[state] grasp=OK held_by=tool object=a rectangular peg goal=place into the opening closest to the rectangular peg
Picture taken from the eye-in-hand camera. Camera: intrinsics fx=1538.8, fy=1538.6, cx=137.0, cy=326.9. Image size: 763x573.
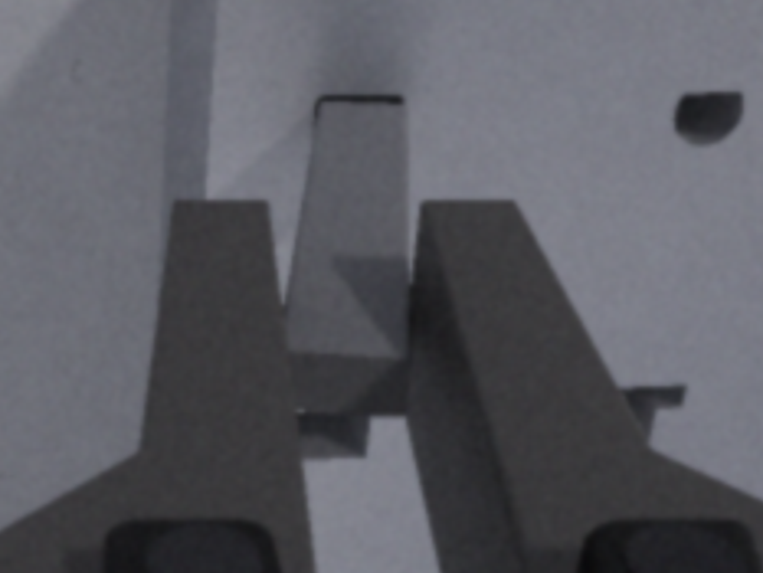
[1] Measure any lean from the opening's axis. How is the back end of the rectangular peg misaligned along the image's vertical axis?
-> Tilted up
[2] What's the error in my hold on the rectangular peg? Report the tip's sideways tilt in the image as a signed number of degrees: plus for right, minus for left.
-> 17°
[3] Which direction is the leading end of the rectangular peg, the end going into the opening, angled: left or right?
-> right
